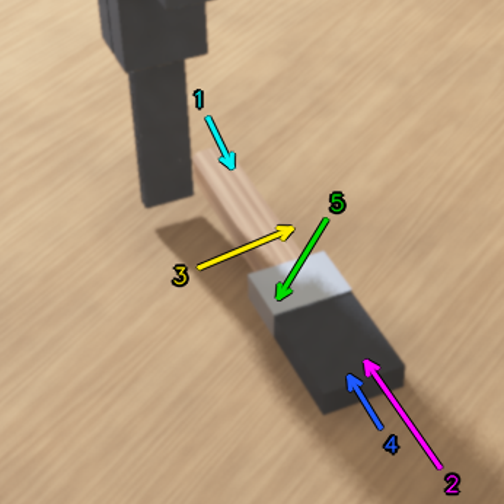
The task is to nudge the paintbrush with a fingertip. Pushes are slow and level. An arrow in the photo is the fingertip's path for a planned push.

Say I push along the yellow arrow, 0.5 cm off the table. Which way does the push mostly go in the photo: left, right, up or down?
right

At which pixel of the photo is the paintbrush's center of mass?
(287, 277)

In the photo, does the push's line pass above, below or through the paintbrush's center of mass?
Above it

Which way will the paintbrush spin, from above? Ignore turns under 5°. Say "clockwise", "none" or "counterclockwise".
clockwise
